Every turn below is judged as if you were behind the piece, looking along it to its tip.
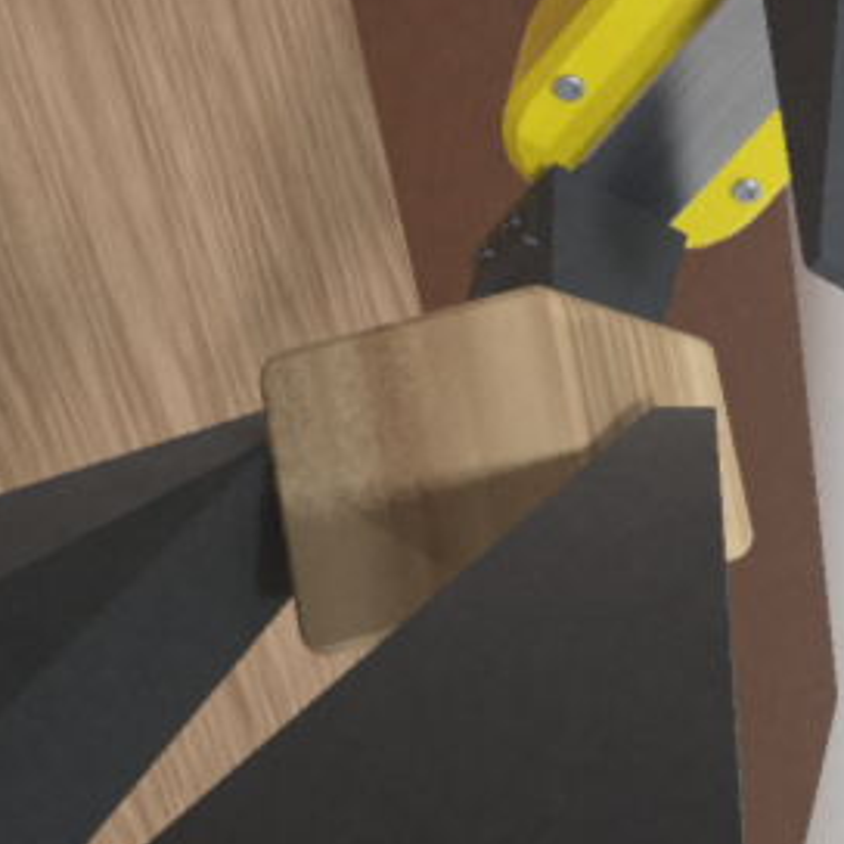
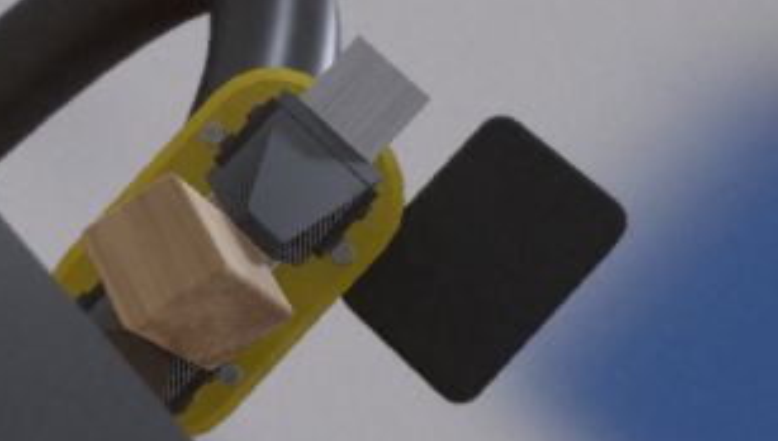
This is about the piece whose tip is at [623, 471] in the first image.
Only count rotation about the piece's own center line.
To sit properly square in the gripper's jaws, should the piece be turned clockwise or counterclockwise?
Clockwise
